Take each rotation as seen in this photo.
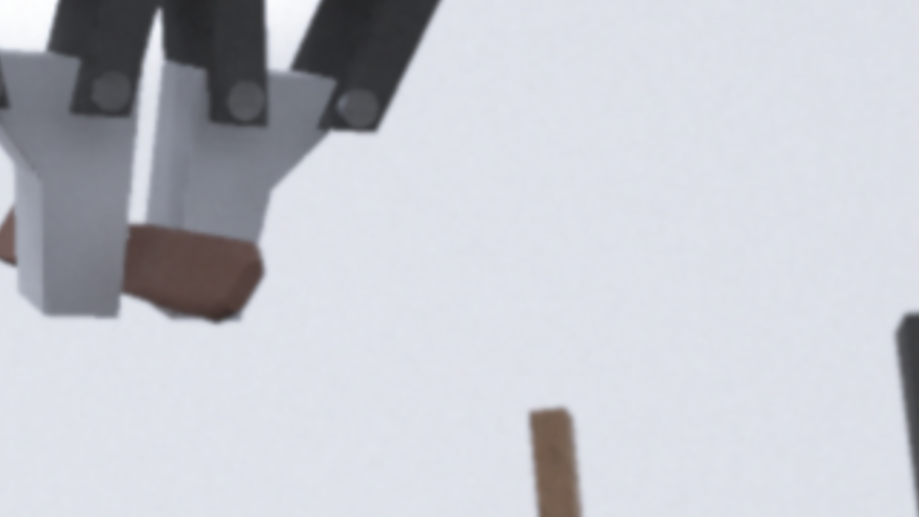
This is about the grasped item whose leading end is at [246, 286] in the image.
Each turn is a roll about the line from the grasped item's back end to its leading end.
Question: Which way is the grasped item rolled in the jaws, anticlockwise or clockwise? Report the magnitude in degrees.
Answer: 29 degrees clockwise

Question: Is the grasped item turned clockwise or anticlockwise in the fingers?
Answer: clockwise
